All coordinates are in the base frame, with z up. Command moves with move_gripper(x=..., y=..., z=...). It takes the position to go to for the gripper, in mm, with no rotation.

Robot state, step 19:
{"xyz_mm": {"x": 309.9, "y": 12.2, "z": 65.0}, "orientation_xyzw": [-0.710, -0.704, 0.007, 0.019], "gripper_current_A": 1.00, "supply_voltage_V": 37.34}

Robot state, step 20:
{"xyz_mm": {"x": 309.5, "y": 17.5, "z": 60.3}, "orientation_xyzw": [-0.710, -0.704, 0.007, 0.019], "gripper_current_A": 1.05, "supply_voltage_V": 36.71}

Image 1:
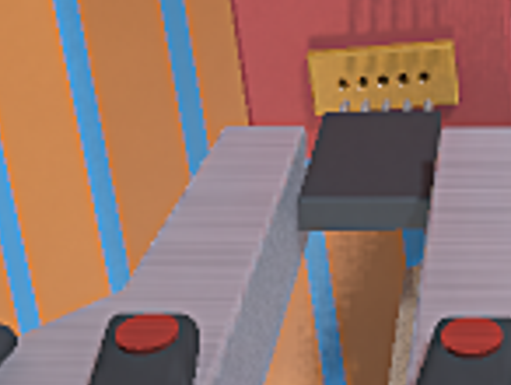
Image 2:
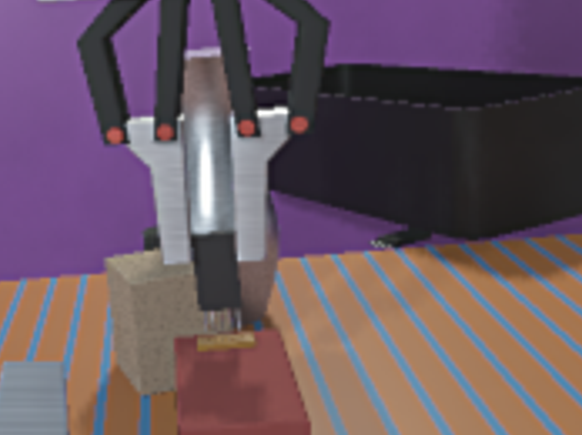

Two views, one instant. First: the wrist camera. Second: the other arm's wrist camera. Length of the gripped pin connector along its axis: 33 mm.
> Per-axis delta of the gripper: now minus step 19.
{"x": -0.4, "y": 5.3, "z": -4.7}

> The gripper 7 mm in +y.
move_gripper(x=309.5, y=24.5, z=60.3)
